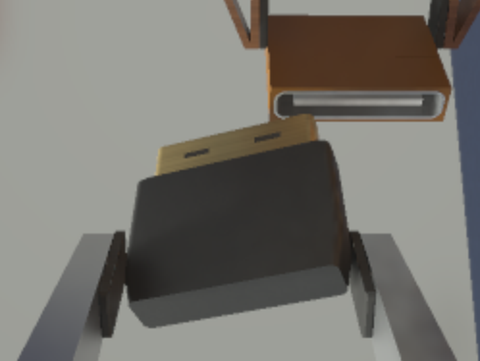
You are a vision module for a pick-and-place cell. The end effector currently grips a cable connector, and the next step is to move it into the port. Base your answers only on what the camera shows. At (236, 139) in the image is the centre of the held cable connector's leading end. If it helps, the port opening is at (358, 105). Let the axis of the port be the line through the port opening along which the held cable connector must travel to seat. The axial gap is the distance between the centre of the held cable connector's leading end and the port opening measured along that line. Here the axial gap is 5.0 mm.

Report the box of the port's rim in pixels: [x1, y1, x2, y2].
[276, 93, 440, 116]
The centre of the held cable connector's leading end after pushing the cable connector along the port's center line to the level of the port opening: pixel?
(236, 121)
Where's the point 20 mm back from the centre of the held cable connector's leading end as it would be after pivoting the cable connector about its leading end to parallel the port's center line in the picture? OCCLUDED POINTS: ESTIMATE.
(236, 227)
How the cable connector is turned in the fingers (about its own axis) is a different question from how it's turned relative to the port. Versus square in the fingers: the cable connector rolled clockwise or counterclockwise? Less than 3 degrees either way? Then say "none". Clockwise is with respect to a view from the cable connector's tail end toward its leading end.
Counterclockwise
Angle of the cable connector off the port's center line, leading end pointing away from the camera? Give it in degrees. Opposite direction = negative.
0.1
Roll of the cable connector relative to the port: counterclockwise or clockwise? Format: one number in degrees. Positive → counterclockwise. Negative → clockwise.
18.3
